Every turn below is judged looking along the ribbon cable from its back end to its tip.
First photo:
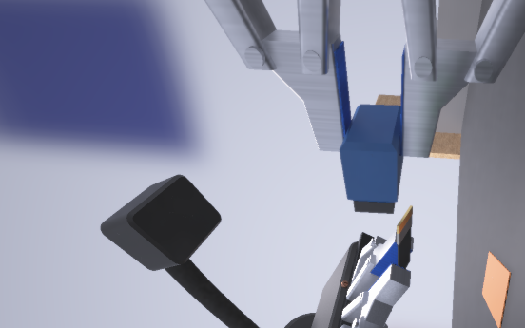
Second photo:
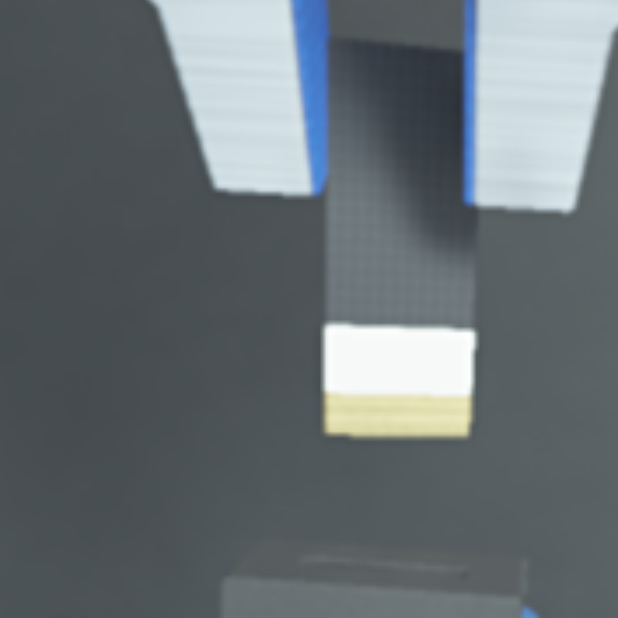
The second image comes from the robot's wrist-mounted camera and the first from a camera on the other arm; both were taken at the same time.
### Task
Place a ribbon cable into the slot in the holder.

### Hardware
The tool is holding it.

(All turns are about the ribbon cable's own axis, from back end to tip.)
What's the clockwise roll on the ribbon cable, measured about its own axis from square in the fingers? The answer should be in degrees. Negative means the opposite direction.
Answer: -19

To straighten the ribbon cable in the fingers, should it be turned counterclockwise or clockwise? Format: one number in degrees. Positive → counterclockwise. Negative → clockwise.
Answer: -19
